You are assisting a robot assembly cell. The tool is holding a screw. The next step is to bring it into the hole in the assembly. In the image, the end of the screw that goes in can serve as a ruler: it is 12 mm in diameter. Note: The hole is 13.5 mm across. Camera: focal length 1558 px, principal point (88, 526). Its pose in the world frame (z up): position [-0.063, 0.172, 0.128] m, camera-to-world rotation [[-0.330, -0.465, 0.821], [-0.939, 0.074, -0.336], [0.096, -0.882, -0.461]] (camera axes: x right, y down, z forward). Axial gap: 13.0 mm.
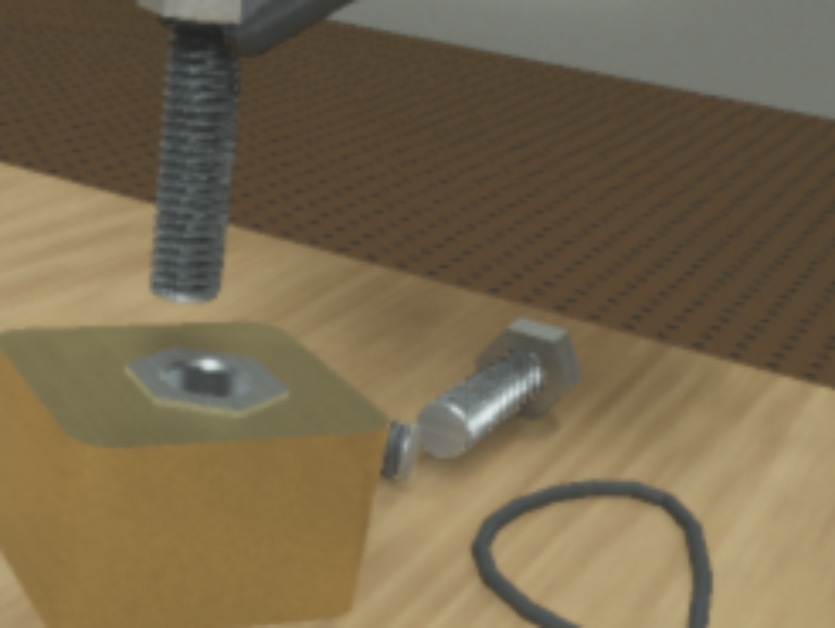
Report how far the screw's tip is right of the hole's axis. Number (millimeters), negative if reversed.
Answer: -5.4

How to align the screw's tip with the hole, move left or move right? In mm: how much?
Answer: 5.4 mm right

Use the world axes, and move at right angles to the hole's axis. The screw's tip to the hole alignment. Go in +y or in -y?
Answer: -y

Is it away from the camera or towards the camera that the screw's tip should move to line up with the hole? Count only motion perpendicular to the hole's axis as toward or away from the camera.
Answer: Towards

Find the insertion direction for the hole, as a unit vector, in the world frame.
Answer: [0.00, 0.00, -1.00]

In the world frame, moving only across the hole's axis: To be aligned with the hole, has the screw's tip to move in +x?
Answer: No

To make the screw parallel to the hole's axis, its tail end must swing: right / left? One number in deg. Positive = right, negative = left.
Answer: 2

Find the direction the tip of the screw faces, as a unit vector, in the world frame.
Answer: [-0.02, -0.04, -1.00]

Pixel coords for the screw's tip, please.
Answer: (184, 292)

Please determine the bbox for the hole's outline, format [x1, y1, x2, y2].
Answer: [165, 361, 248, 394]

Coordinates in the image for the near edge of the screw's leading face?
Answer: (182, 303)

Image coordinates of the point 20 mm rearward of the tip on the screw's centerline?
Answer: (195, 167)

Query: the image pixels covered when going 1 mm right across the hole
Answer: 6.2

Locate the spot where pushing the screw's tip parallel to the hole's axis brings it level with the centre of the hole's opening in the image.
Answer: (174, 367)
